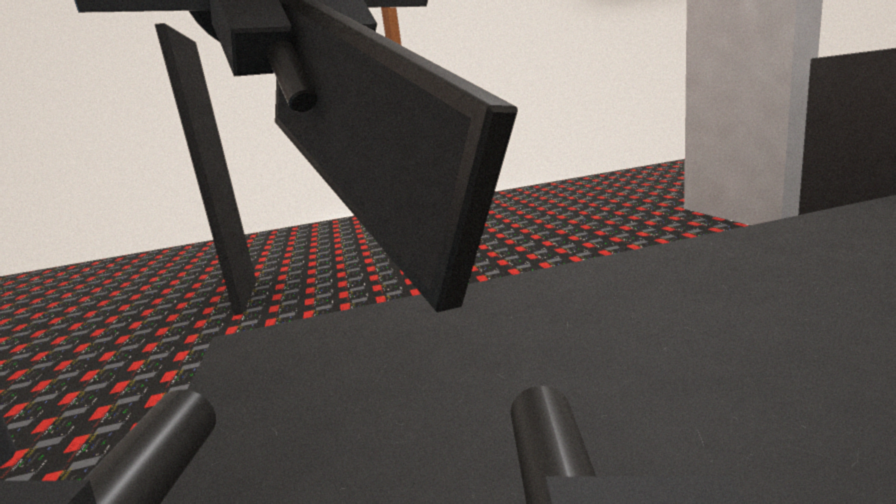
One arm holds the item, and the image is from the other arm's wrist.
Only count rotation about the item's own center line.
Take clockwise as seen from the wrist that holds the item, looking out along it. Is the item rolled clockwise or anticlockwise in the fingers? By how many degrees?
anticlockwise, 9 degrees

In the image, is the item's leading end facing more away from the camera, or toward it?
toward

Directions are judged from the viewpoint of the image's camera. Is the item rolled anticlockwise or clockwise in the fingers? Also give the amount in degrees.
clockwise, 9 degrees

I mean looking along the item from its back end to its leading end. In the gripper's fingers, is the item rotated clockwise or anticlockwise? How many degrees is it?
anticlockwise, 9 degrees
